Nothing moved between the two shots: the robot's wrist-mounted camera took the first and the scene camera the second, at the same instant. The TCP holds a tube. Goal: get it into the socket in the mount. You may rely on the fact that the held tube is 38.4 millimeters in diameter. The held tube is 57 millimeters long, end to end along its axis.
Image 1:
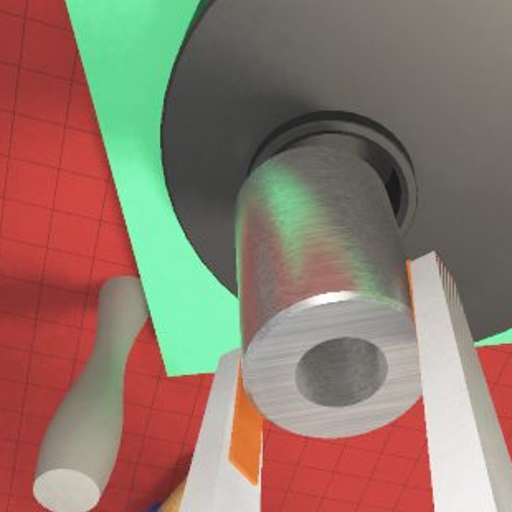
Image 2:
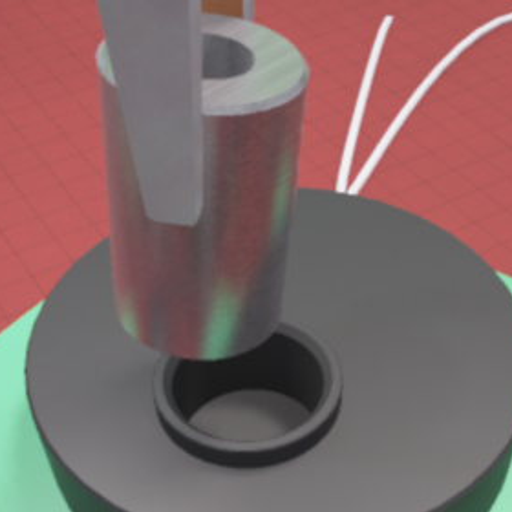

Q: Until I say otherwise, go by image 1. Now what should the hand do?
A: Tilt the tube's back end 6° to the left and 3° nearer to the camera, pivoting on its leading end. Shift the tube 5.1 mm to the right and 9.0 mm further from the camera. Then guide it straight in.
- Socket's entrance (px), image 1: (331, 201)
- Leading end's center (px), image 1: (312, 214)
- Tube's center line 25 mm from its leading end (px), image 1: (323, 274)
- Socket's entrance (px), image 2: (247, 376)
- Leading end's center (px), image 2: (199, 302)
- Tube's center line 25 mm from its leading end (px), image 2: (201, 209)
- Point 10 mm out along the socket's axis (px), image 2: (245, 347)
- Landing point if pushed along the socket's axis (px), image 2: (207, 370)
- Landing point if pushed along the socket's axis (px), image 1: (312, 172)
